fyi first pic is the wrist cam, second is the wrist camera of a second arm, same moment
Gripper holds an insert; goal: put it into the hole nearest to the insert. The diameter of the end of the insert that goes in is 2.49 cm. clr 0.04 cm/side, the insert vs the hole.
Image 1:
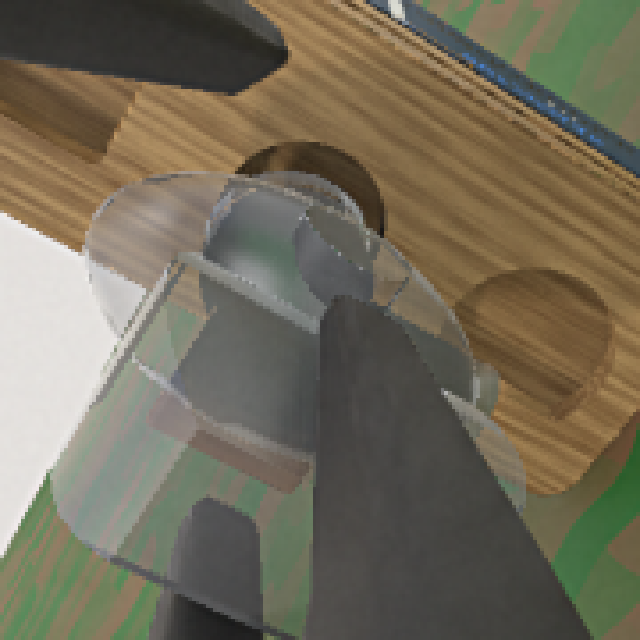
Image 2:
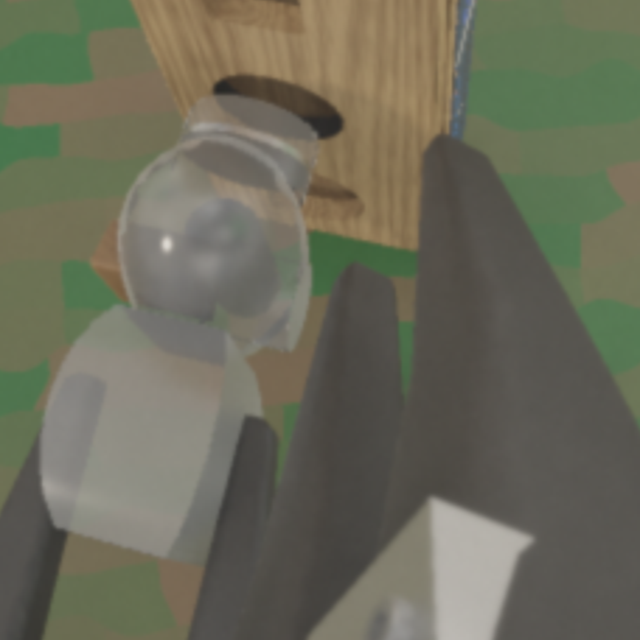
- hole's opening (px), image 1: (301, 222)
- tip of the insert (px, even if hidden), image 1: (286, 247)
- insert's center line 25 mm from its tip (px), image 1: (288, 323)
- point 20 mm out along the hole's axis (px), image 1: (303, 279)
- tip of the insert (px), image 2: (255, 126)
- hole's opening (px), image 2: (277, 108)
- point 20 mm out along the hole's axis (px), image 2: (247, 207)
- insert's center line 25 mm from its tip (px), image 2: (216, 251)
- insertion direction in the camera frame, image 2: [0.21, -0.92, 0.32]
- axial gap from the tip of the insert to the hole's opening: 4.7 mm
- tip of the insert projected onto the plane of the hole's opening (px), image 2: (262, 103)
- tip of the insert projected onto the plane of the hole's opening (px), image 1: (286, 234)
